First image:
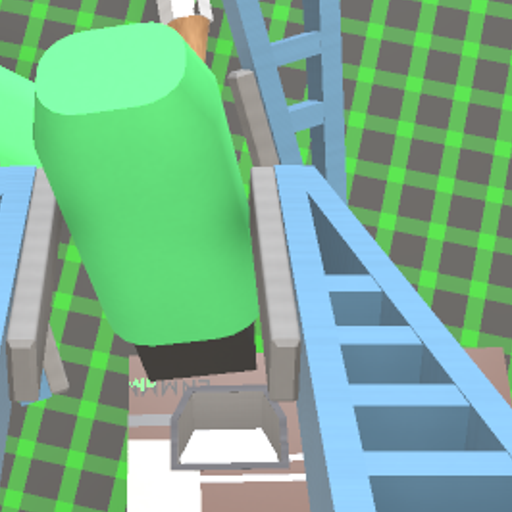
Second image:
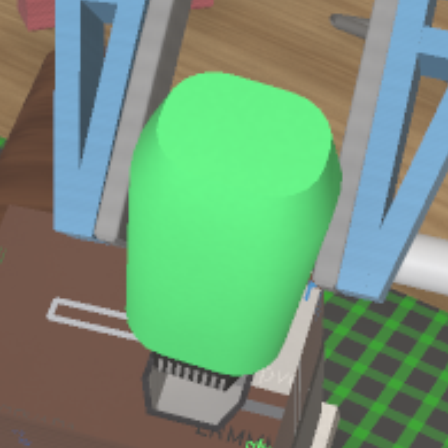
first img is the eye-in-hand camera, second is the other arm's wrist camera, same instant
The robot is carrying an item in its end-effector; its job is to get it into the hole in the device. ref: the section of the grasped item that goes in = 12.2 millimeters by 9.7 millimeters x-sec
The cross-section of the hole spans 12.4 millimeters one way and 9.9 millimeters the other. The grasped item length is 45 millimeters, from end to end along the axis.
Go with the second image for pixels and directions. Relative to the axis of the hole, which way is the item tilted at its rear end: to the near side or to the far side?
Near side
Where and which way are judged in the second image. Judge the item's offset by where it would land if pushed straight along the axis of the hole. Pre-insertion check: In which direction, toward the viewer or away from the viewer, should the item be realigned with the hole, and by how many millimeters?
Away from the viewer, 2.8 mm
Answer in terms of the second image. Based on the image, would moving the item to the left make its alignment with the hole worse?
No
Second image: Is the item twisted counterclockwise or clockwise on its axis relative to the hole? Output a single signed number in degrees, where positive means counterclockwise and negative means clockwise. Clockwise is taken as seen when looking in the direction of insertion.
0
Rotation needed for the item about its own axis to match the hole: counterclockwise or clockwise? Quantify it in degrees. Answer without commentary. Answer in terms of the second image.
0°
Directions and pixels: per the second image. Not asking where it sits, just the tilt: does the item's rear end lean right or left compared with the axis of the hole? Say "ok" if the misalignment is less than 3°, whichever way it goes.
Right
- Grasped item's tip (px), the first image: (202, 341)
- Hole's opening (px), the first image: (228, 426)
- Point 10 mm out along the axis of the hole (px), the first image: (228, 384)
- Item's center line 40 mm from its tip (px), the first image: (123, 108)
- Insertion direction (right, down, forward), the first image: [0.05, 0.61, 0.79]
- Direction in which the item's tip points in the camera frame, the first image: [0.21, 0.61, 0.77]
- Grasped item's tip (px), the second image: (202, 344)
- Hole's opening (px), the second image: (195, 383)
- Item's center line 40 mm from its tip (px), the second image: (237, 167)
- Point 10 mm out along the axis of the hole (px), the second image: (188, 351)
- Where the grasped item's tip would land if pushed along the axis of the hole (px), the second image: (212, 399)
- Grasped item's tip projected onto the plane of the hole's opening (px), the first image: (205, 415)
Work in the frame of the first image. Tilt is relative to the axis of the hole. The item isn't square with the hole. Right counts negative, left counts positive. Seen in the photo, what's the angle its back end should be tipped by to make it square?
-9°
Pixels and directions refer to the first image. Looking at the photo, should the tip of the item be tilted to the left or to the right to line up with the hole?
To the left.
